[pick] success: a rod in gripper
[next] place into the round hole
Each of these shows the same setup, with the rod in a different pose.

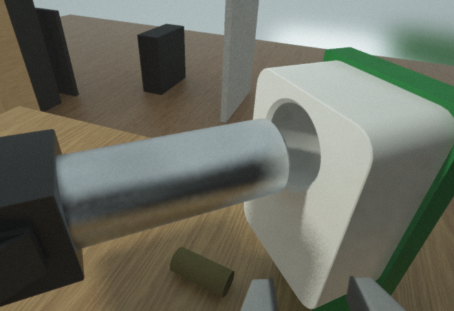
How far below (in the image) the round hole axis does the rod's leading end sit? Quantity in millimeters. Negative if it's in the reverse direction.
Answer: 1.9

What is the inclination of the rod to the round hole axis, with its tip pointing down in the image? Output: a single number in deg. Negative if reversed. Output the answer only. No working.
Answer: 0

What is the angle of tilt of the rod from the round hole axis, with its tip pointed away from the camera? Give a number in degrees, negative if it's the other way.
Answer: 0

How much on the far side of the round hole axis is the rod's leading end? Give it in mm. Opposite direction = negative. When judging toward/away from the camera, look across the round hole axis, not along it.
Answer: 1.5
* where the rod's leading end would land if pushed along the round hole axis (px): (287, 151)
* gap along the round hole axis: 8.5 mm

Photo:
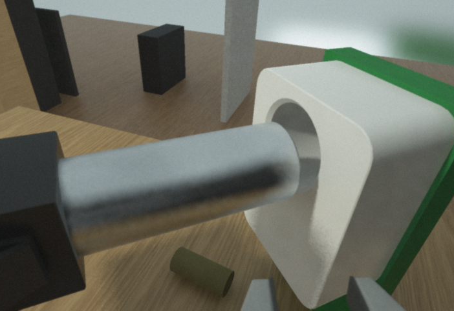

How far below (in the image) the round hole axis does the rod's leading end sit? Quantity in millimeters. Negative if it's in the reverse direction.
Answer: 4.6

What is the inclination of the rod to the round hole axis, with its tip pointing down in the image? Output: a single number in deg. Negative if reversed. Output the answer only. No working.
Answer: 1

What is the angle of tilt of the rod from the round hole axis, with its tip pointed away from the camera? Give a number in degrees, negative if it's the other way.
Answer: 0

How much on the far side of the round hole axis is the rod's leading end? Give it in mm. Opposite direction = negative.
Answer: -3.3
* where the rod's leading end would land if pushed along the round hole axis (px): (295, 156)
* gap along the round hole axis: 7.7 mm

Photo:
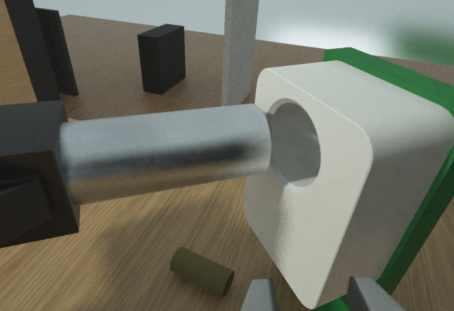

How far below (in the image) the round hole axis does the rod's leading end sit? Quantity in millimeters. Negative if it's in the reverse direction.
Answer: -6.0

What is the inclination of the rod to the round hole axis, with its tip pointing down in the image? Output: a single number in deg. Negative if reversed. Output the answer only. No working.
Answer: 4

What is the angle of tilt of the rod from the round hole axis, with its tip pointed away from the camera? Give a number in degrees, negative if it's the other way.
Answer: -4

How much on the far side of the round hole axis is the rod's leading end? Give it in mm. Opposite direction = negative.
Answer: 11.1
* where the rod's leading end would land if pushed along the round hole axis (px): (272, 135)
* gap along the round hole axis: 7.2 mm

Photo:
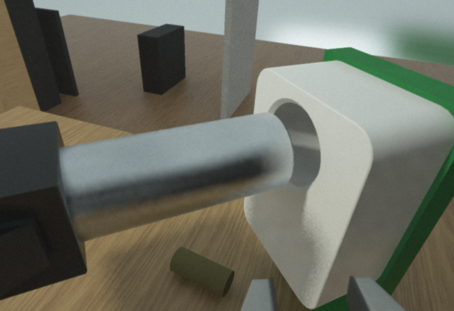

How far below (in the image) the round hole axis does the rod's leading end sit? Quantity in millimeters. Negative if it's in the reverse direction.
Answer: 0.0

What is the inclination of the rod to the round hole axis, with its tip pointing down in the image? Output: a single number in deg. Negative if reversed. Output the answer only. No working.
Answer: 0

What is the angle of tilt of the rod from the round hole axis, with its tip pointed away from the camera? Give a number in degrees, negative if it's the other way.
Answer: 0

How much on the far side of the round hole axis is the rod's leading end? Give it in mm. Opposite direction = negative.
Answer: 0.0
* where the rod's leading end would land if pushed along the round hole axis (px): (288, 146)
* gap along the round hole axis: 7.0 mm

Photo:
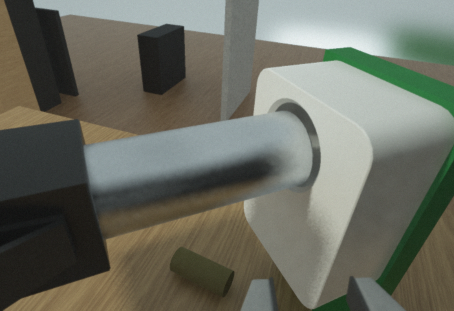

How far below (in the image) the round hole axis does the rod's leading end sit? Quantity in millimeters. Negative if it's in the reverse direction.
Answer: 0.9

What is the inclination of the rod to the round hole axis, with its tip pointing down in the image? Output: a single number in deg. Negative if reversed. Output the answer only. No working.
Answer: 0

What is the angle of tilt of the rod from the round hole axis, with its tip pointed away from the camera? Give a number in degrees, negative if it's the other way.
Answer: 0

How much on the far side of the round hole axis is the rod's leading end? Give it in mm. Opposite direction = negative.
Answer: -2.0
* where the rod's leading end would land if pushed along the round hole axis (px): (291, 147)
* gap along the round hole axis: 0.2 mm

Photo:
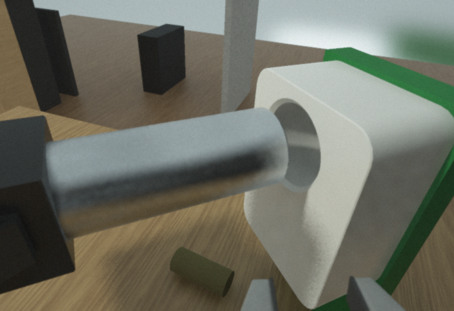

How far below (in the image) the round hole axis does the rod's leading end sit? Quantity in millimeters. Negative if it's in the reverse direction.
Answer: -2.1

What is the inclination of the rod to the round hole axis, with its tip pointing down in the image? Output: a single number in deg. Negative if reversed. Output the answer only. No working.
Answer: 0

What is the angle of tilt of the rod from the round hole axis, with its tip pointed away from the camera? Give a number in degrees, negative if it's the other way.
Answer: 0

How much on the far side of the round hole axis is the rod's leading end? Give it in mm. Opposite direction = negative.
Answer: -1.7
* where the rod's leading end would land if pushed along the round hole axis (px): (289, 140)
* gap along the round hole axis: 9.9 mm

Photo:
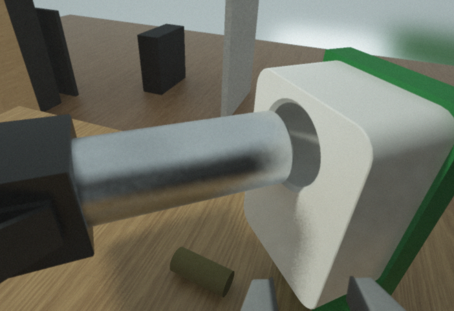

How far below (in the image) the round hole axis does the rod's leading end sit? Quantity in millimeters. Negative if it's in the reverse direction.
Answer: -1.1

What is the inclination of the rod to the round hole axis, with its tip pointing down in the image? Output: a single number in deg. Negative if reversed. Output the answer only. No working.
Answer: 2

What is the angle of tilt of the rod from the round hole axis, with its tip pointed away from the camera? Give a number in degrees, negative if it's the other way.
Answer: -2

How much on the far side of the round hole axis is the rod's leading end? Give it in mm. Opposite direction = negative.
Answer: 3.9
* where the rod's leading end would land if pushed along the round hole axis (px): (283, 144)
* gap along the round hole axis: 3.9 mm

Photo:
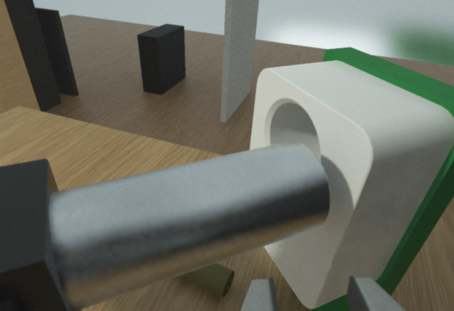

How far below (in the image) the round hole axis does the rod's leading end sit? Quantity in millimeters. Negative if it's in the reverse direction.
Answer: 15.3

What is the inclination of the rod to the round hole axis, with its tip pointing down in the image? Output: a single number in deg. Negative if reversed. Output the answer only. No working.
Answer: 0

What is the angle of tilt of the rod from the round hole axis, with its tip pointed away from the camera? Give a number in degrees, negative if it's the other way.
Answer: 0

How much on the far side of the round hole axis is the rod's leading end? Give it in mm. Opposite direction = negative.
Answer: -17.3
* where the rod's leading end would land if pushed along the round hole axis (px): (324, 177)
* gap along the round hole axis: 9.3 mm
